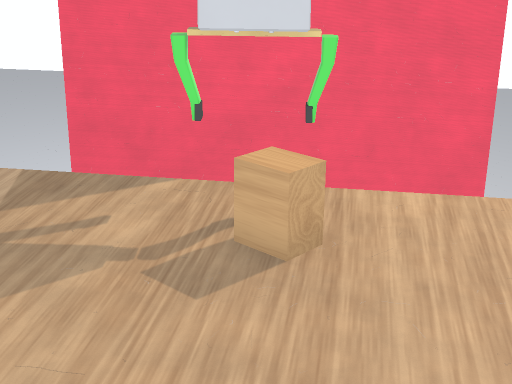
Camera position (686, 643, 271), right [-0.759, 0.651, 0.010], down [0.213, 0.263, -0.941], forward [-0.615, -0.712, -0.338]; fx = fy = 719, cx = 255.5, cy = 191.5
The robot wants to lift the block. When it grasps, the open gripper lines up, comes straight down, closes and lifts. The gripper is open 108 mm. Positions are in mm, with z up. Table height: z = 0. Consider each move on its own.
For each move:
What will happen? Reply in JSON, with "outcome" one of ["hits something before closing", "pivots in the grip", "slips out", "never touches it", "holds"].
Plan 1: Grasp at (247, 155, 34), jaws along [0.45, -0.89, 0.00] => {"outcome": "slips out"}
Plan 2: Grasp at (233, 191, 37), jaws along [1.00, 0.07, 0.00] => {"outcome": "hits something before closing"}
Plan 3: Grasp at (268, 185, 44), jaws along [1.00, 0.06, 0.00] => {"outcome": "holds"}
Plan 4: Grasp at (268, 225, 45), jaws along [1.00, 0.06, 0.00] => {"outcome": "holds"}
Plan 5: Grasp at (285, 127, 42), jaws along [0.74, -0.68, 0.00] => {"outcome": "hits something before closing"}
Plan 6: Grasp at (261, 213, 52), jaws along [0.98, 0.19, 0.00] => {"outcome": "holds"}
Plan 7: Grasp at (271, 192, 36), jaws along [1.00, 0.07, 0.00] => {"outcome": "holds"}
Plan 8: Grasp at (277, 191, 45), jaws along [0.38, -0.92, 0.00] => {"outcome": "holds"}
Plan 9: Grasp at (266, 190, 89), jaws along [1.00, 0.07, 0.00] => {"outcome": "never touches it"}
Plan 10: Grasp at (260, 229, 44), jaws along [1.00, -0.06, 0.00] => {"outcome": "slips out"}
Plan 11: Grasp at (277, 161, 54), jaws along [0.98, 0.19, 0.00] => {"outcome": "holds"}
